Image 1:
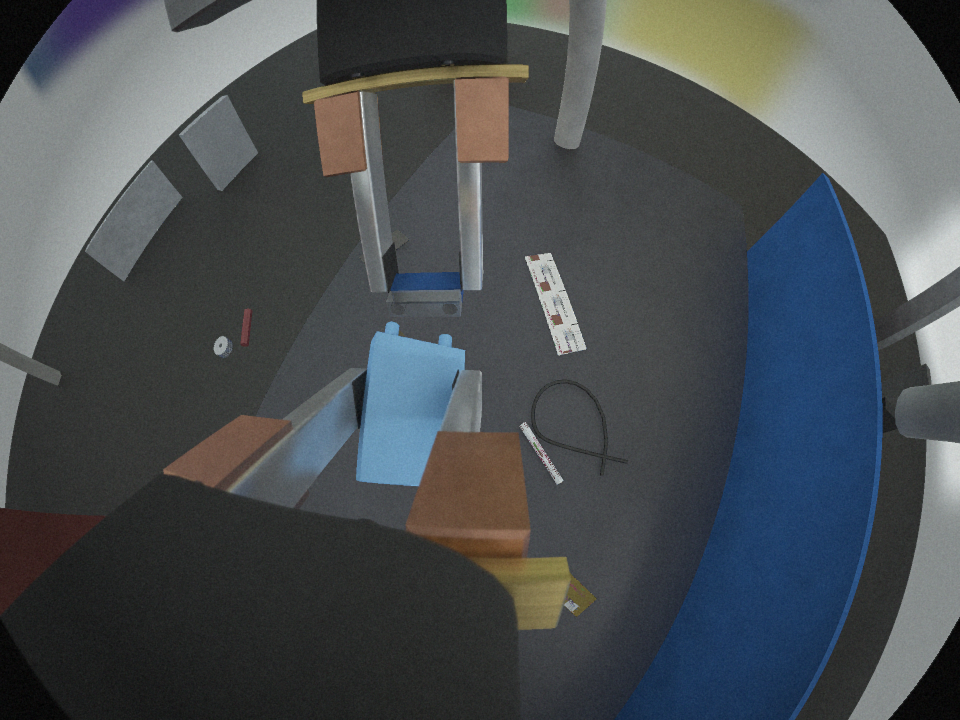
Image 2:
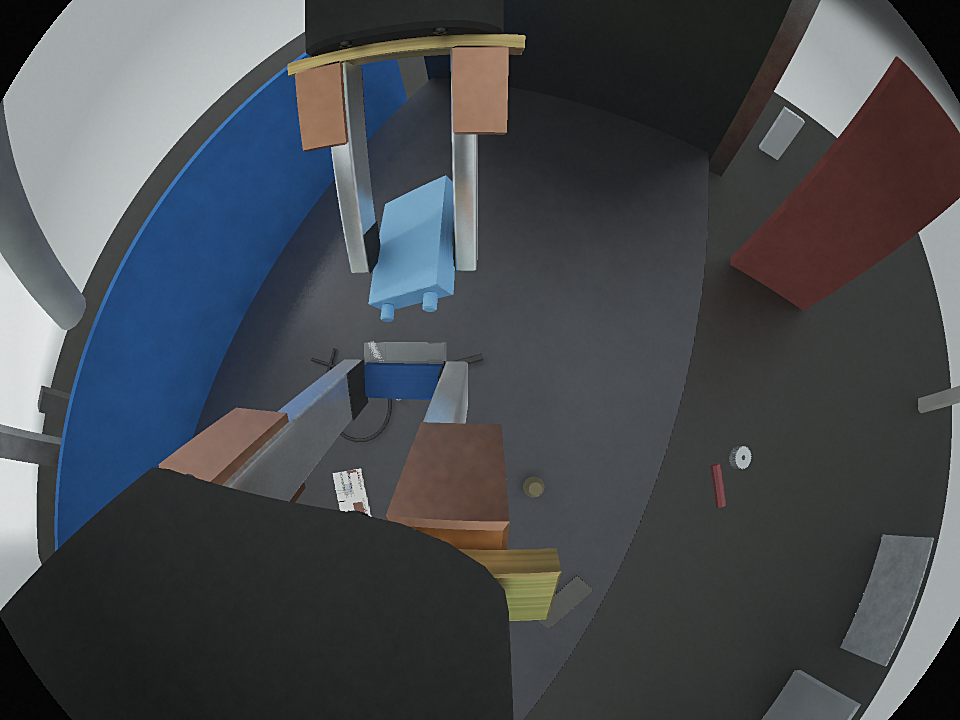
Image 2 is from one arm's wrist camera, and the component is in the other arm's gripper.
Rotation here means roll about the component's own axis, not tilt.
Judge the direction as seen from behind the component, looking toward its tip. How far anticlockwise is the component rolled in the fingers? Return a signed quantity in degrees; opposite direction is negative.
-30
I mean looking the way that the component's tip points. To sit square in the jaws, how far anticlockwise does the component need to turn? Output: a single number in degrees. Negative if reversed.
30
